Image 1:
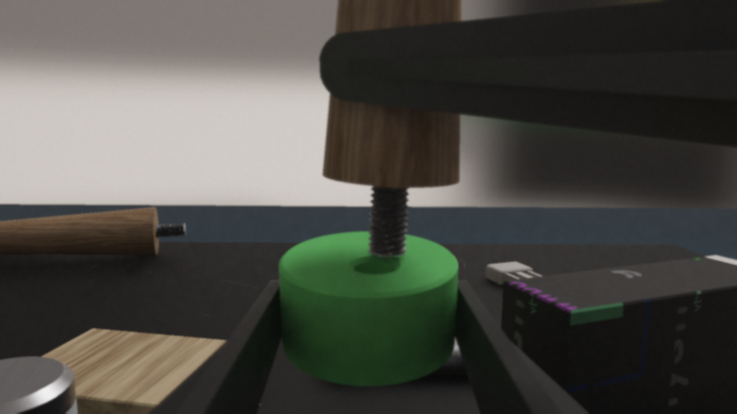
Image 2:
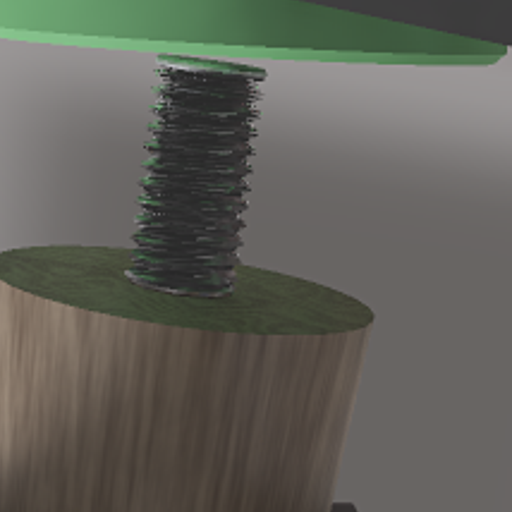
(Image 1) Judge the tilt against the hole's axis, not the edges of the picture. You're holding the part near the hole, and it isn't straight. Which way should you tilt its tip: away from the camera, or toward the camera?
away

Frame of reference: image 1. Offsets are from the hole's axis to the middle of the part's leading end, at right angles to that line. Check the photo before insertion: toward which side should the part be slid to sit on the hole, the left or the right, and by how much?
The left, 2.9 mm

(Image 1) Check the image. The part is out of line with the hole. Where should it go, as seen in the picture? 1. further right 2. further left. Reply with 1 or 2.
2

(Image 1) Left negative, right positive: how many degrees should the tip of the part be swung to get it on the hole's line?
2.3°

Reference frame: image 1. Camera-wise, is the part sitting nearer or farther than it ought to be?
farther
